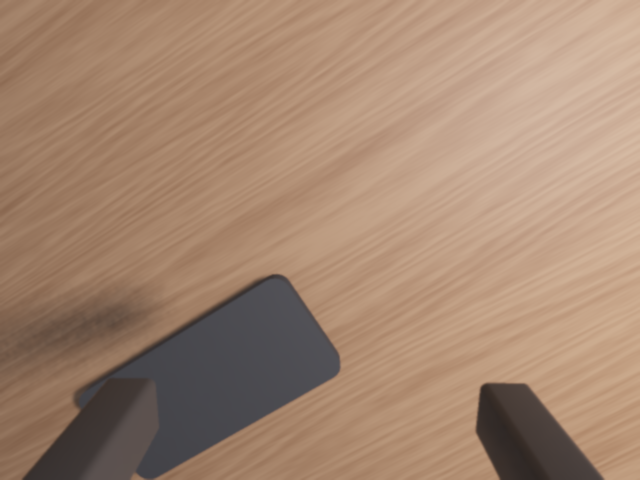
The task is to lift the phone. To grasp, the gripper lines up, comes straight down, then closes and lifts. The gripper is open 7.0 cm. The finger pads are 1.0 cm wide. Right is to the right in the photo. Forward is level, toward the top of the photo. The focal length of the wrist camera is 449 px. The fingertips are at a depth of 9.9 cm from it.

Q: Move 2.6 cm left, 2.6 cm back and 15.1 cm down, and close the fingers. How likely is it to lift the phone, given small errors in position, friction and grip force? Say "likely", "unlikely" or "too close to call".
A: unlikely
